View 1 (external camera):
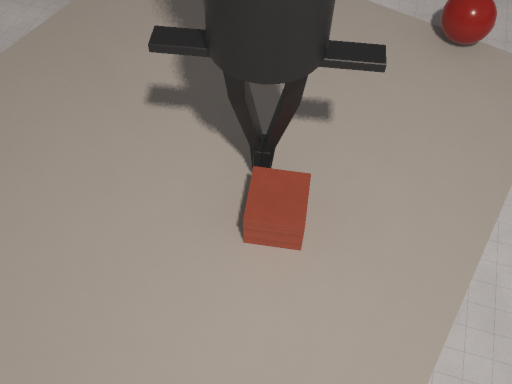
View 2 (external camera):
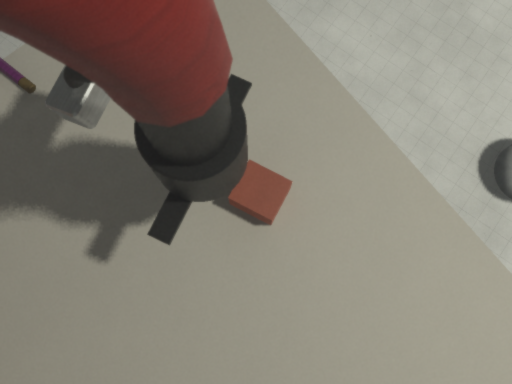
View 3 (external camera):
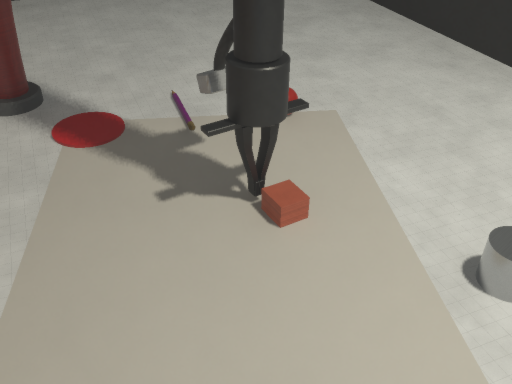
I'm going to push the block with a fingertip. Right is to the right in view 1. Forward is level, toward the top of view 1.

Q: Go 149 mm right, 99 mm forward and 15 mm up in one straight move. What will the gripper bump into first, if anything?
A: Nothing
